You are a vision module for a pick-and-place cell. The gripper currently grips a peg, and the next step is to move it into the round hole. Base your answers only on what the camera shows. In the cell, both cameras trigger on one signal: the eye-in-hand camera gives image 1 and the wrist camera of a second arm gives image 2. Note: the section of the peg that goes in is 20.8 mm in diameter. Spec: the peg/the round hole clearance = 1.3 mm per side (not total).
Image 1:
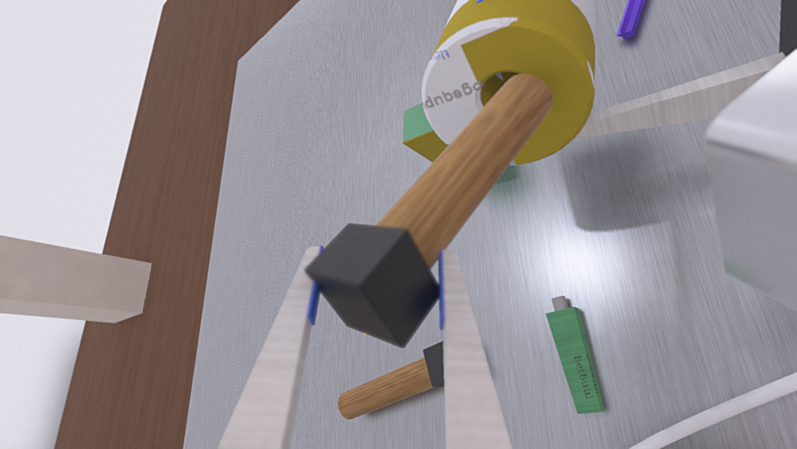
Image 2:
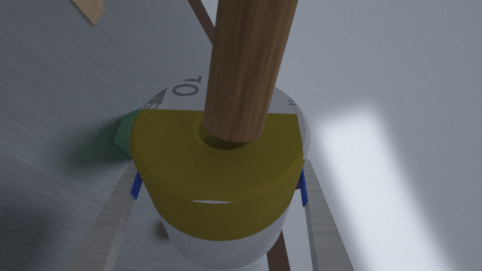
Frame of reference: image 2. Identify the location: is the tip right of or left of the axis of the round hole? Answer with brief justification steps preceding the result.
Tip at [232, 125], round hole at [225, 125]
Gap along the axis ≈ 10.4 mm
Pushed straight in, it lands at [232, 145]
Its miss has a component of 6.5 px right
Scale that way ≈ 2.55 px/mm
Offset = 6.5 / 2.55 = 2.5 mm
Answer: right
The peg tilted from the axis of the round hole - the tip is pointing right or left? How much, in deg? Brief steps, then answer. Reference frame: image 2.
Tip at [232, 125]
30 mm back along its center line: [251, 34]
If it were straight, that would be at [232, 41]
The difference has a component of 19.8 px right
At about 3.69 px/mm, that's 19.8 / 3.69 = 5.4 mm
Its back end leans asin(5.4 / 30) = 10° that way, so its tip points left
Answer: left, 10°
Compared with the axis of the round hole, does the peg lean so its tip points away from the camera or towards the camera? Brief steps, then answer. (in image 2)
If it were straight, the peg would be seen about 46° from end-on
It's seen about 62° from end-on
Its back end leans 62 - 46 = 16° away from the camera, so its tip points towards the camera
Answer: towards
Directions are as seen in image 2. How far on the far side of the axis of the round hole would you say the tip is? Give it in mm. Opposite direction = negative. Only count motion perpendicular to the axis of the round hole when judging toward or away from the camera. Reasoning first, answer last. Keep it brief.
Image 2: tip at [232, 125], round hole at [225, 125]
Image 1: tip at [526, 98], round hole at [506, 98]
Let g be the gap along the axis, d the offset away from image 2's camera, and s the offset to the right in image 2
s ≈ 2.5 mm
In image 2 it looks -0.2 mm out along the axis: 0.73 g + 0.69 d - 0.01 s = -0.2
In image 1 it looks 7.7 mm across the axis (right is positive): -0.82 d - 0.57 s = 7.7
Solving: g = 10.3 mm, d = -11.1 mm
Answer: -11.1
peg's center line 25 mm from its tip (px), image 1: [498, 132]
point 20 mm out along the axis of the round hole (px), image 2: [224, 83]
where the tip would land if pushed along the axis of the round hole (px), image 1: [529, 84]
